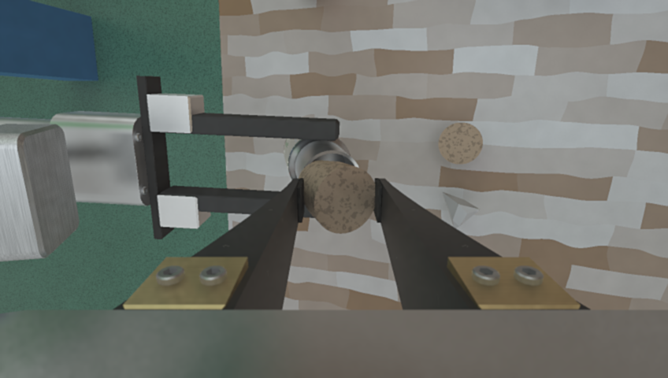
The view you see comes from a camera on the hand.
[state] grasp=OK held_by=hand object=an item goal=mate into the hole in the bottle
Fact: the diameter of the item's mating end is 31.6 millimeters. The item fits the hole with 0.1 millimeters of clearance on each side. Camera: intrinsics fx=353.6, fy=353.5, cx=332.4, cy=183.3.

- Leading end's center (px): [319, 183]
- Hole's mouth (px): [331, 180]
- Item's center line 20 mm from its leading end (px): [334, 193]
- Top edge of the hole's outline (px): [331, 153]
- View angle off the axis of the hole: 19.4 degrees
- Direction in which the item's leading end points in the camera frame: [-0.43, -0.25, 0.87]
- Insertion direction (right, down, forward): [-0.19, -0.28, 0.94]
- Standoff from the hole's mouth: 3.3 mm
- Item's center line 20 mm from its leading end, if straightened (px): [325, 194]
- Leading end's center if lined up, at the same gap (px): [332, 182]
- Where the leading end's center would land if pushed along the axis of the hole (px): [318, 181]
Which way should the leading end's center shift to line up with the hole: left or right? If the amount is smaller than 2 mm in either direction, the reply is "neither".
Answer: Right
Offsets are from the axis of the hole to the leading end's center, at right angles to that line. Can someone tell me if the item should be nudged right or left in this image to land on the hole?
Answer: It should be nudged right.
